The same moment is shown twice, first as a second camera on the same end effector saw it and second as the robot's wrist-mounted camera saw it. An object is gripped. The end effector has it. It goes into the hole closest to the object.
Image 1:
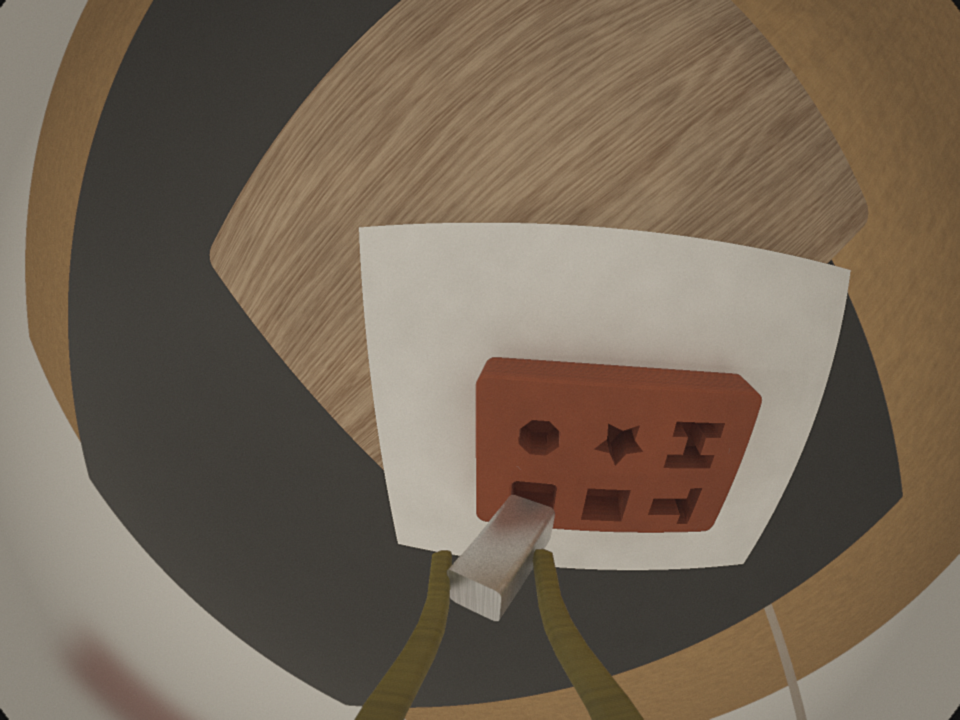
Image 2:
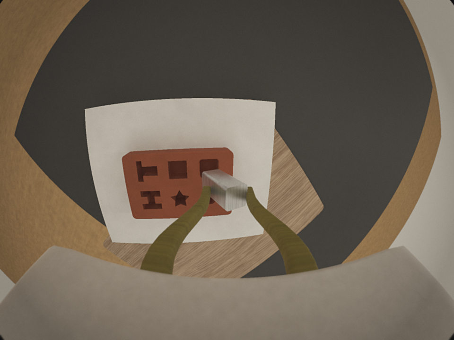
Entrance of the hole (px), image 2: (209, 168)
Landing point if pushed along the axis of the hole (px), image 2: (209, 174)
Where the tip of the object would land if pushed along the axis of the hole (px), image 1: (533, 490)
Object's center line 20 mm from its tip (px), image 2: (223, 188)
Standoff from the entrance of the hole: 15 mm
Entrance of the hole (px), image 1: (532, 500)

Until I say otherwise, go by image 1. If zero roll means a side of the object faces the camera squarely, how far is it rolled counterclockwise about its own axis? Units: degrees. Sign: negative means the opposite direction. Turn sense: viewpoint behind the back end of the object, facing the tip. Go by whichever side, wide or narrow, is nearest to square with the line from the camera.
19

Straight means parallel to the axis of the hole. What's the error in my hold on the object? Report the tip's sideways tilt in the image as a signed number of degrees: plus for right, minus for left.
20°

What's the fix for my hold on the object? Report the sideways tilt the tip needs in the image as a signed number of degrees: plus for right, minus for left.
-20°

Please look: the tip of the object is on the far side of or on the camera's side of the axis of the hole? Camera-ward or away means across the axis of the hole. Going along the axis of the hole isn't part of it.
Camera's side

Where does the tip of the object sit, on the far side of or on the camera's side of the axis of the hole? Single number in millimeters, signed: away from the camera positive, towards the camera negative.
-5
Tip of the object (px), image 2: (211, 180)
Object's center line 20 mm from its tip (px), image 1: (502, 557)
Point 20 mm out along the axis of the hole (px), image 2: (211, 176)
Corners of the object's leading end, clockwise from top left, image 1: (509, 493), (555, 508), (549, 542), (506, 526)
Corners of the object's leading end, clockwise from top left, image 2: (201, 171), (220, 168), (220, 187), (202, 191)
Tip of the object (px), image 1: (530, 518)

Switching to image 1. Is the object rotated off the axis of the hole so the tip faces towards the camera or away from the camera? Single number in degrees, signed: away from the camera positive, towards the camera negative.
0

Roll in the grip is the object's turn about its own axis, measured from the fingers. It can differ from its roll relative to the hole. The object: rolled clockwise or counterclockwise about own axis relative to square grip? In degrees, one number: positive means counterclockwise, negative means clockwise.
0
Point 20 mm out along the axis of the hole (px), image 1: (528, 538)

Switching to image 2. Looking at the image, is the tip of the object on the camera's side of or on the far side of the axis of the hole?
Far side

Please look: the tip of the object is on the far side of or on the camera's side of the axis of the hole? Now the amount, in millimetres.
5 mm to the far side
